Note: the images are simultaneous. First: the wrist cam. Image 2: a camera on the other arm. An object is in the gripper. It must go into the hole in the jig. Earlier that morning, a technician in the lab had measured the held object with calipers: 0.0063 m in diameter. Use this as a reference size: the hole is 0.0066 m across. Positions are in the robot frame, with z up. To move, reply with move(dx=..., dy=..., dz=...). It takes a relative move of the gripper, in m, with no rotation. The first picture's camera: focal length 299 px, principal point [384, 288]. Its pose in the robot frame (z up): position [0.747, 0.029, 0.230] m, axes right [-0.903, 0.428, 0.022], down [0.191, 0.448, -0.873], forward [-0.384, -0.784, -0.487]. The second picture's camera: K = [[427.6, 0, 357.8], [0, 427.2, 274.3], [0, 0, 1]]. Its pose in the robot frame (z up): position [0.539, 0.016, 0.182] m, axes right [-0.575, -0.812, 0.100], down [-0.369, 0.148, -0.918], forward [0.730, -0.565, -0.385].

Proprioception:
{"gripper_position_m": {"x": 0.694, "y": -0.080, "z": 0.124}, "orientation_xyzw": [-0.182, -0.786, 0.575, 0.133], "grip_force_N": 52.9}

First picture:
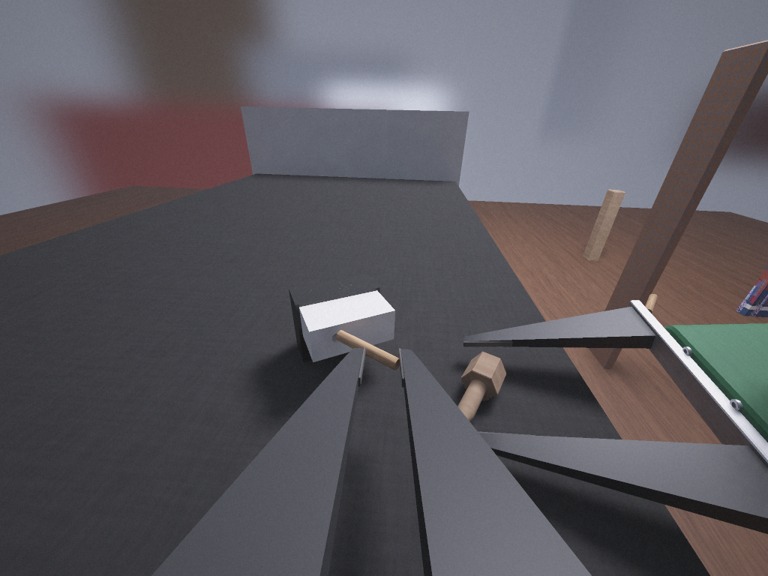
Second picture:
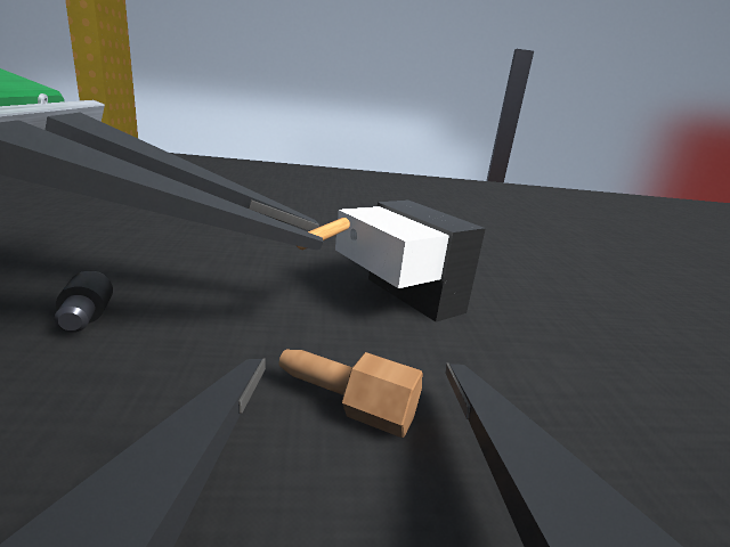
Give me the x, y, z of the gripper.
{"x": 0.694, "y": -0.080, "z": 0.124}
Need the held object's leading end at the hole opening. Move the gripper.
move(dx=0.000, dy=-0.006, dz=-0.007)
